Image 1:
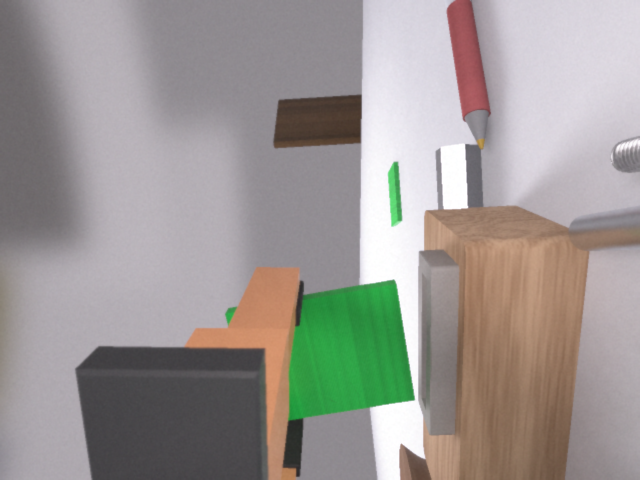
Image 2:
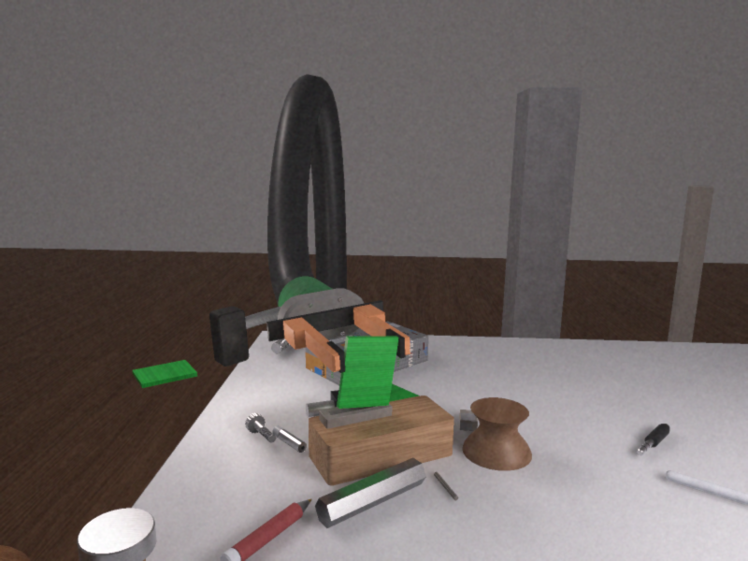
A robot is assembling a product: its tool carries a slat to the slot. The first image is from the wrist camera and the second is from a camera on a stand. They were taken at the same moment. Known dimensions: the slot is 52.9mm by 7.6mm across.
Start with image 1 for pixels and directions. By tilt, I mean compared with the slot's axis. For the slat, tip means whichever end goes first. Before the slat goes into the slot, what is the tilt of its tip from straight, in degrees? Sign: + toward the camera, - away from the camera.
+4°
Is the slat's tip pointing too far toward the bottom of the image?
No
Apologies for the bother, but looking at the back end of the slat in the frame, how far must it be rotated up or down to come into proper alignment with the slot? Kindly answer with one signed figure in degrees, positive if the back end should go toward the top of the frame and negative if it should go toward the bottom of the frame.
+7°
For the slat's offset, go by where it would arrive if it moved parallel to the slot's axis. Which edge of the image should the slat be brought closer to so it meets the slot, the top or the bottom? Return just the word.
bottom
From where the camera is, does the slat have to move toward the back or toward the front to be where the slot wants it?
front
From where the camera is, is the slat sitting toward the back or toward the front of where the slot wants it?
back
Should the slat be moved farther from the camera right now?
No
